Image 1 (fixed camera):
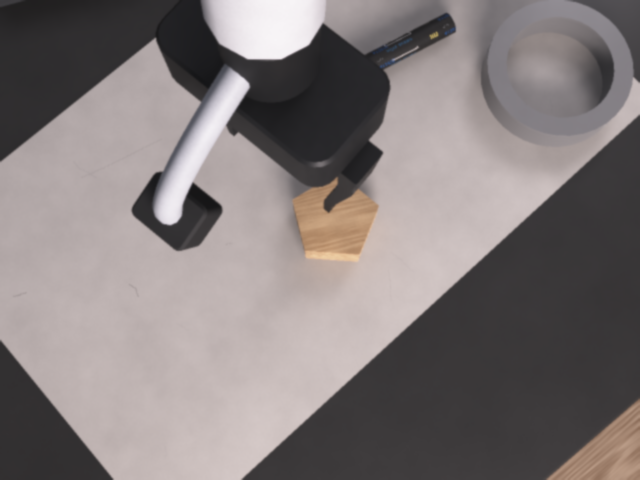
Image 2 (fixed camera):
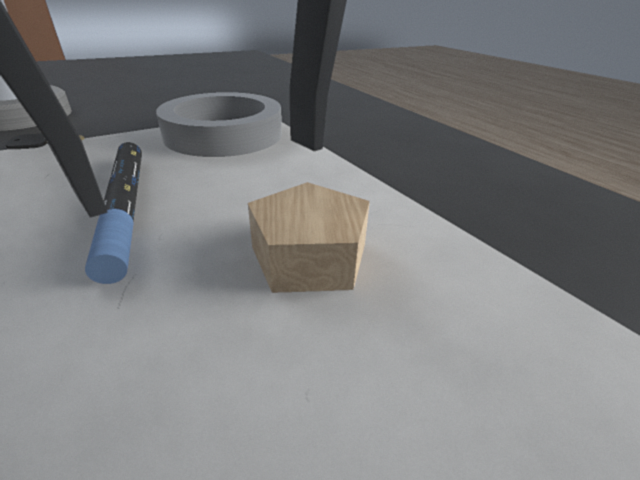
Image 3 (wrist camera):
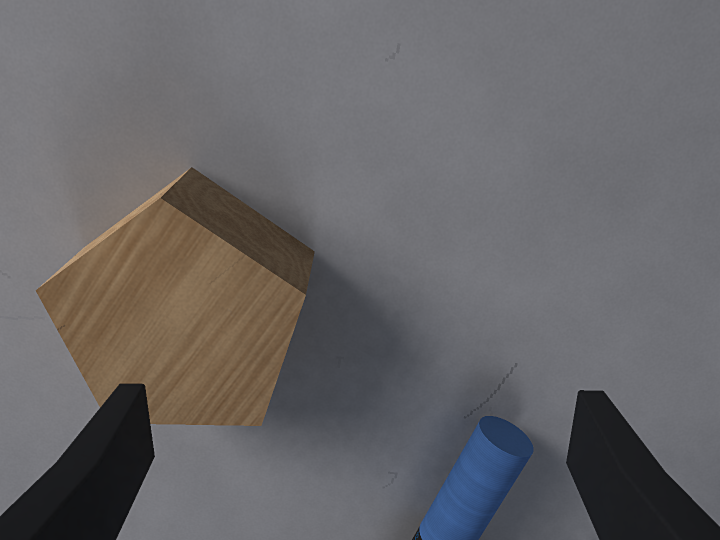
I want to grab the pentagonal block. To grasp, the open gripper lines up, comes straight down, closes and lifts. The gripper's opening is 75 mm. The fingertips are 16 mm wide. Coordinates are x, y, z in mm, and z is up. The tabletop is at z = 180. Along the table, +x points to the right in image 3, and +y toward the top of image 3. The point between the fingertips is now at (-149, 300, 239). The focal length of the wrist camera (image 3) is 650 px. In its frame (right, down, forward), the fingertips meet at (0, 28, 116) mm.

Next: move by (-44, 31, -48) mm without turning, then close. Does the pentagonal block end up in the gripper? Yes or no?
No
